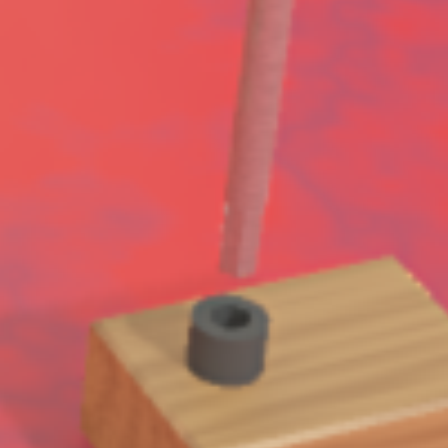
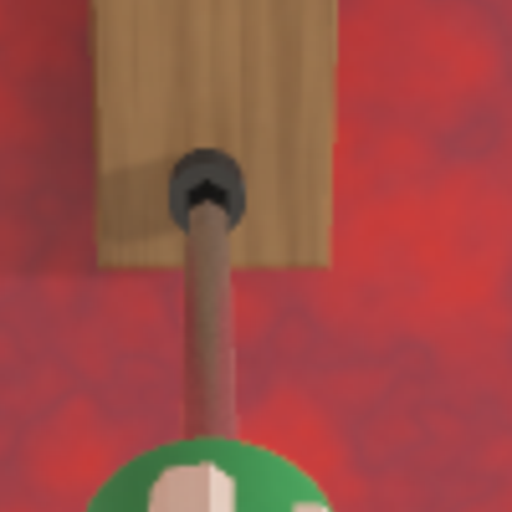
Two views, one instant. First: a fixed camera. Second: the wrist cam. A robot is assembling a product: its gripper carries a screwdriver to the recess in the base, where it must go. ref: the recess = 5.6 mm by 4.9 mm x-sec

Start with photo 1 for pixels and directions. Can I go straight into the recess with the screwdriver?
Yes. It's lined up and straight, so guide it straight in.
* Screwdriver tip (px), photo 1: (236, 267)
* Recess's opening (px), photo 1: (230, 317)
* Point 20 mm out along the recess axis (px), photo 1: (248, 181)
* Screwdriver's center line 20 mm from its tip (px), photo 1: (254, 128)
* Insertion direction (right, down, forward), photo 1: [0.00, 0.84, 0.54]
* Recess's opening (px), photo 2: (207, 201)
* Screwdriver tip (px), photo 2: (207, 220)
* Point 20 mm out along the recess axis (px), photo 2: (207, 253)
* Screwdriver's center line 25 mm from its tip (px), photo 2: (207, 291)
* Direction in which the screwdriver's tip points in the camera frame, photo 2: [0.00, -0.45, 0.90]
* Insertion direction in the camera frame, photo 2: [0.00, -0.44, 0.90]
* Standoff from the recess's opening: 7.4 mm
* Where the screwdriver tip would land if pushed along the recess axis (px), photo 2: (207, 202)
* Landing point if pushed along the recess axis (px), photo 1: (230, 317)
